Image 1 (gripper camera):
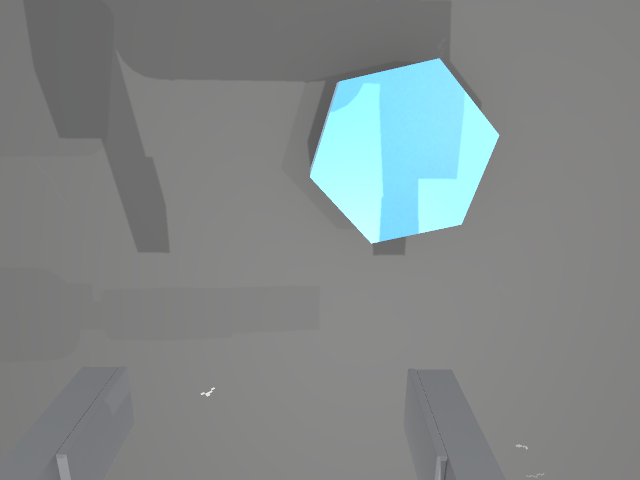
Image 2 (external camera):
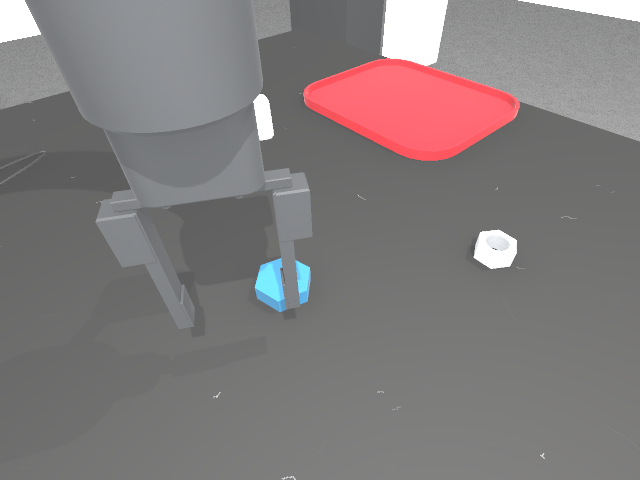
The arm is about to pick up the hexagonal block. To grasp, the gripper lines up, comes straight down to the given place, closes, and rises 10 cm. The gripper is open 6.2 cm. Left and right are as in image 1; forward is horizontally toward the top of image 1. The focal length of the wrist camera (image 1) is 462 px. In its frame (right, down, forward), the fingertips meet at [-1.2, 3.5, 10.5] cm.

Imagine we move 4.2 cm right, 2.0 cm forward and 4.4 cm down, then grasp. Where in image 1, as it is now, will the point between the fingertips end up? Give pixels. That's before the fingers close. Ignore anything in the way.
[417, 250]

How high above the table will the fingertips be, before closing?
0.4 cm

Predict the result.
A finger catches its edge, and pushes it aside.
